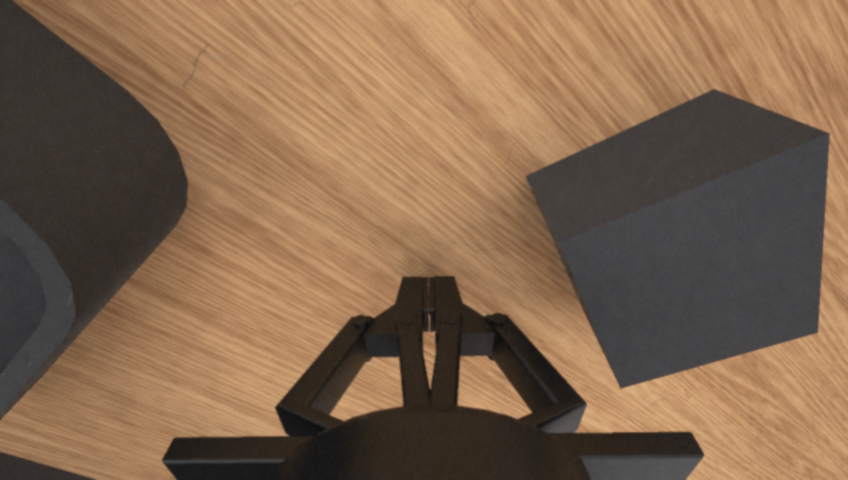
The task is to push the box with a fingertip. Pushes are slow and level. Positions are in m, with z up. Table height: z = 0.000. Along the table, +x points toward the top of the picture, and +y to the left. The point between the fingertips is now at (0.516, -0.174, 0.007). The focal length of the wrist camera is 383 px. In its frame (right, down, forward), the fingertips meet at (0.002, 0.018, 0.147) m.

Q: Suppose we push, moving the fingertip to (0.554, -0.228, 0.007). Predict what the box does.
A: It slides, and turns clockwise by about 30° (seen from above).

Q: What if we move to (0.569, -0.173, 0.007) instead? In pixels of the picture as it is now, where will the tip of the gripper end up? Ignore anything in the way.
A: (427, 158)
